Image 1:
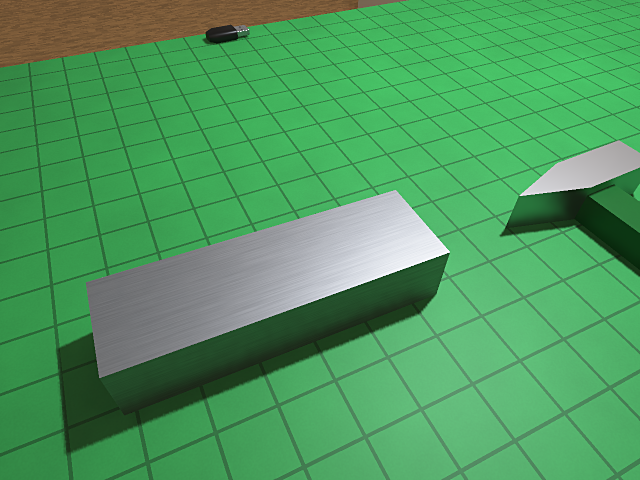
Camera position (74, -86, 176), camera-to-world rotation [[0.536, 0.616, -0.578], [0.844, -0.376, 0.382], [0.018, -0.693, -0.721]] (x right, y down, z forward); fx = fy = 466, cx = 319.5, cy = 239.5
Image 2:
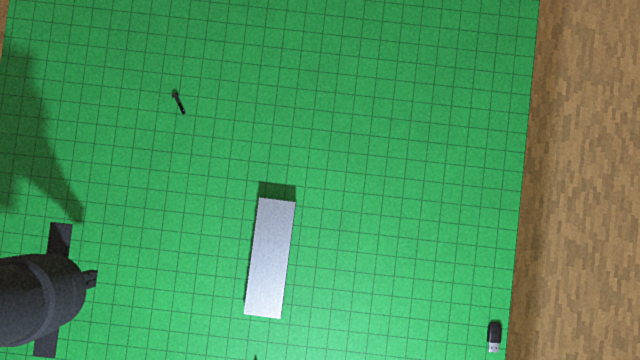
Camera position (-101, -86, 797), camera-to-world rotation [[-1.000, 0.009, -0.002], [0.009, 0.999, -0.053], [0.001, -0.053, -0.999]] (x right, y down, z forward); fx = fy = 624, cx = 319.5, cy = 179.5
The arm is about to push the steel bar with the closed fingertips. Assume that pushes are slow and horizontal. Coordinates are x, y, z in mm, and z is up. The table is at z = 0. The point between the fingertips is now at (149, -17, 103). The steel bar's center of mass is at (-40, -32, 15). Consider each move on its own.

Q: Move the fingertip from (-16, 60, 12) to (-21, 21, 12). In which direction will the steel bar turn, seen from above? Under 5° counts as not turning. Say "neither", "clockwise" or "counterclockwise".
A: neither

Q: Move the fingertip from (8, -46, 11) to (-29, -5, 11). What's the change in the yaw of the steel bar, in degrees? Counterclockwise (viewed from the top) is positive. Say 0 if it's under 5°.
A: 17

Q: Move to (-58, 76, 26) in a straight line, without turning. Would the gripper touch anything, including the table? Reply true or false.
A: false

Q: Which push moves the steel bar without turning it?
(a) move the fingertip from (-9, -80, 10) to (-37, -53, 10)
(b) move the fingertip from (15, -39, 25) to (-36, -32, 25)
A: (b)

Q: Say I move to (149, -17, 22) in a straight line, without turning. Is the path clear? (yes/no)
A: yes

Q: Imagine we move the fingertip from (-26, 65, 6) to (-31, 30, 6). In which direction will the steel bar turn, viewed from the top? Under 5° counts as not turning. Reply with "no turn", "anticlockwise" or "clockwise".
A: no turn

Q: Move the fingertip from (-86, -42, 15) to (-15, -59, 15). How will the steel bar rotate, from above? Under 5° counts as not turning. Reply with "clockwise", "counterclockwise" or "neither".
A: counterclockwise

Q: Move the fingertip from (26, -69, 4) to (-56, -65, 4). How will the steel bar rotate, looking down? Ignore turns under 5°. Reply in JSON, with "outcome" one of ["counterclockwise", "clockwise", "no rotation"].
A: {"outcome": "clockwise"}

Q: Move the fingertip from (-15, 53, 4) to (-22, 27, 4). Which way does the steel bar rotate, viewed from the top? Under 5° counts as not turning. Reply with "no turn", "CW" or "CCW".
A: no turn

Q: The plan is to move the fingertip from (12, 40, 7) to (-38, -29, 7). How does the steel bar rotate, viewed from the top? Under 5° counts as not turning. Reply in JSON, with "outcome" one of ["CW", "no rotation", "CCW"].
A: {"outcome": "CCW"}

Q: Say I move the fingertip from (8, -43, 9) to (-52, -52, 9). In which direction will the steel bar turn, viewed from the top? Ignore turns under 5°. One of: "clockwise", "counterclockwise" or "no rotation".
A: clockwise

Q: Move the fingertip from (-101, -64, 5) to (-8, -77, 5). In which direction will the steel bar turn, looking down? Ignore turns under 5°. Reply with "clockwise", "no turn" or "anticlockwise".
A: anticlockwise

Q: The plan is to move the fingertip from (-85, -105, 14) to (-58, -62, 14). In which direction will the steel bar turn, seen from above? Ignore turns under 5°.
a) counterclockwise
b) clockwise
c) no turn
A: a

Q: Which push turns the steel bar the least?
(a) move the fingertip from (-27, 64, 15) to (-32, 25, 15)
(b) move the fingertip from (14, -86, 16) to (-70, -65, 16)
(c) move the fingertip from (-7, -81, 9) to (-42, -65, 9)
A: (a)

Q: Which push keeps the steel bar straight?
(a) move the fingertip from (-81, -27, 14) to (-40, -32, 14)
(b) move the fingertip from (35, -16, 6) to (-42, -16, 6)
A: (a)

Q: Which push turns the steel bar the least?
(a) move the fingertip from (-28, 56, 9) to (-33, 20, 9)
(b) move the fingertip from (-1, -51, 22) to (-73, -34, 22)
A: (a)
